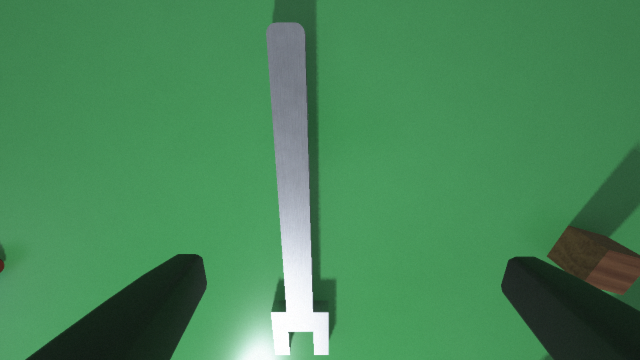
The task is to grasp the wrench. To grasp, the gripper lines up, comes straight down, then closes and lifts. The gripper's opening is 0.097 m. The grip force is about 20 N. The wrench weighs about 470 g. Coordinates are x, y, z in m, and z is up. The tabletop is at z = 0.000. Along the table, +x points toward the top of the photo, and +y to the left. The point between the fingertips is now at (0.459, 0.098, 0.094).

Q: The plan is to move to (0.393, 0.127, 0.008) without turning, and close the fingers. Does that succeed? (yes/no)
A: yes
